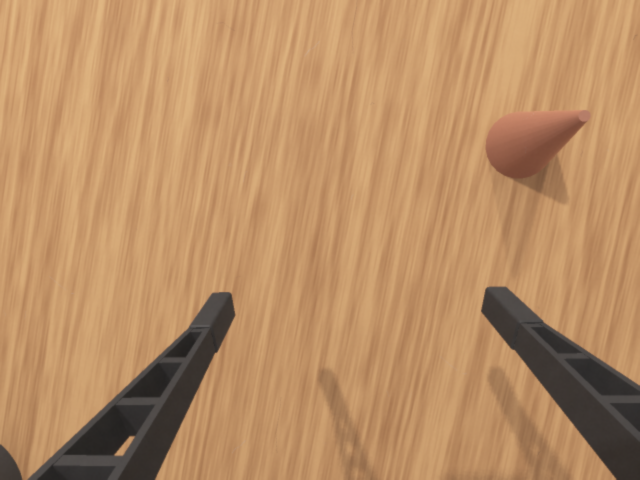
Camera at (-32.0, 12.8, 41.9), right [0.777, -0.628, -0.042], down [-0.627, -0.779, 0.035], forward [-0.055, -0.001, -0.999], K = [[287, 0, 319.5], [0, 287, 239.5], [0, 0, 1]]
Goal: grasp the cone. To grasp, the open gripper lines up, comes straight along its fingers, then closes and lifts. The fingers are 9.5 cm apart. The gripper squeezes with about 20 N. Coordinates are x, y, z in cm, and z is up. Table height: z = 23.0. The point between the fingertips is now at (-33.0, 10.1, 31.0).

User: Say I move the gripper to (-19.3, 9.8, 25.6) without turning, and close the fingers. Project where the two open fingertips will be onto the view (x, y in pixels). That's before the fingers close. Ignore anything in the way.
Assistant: (459, 129) and (639, 122)

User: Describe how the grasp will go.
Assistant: It's held firmly, and lifts cleanly.
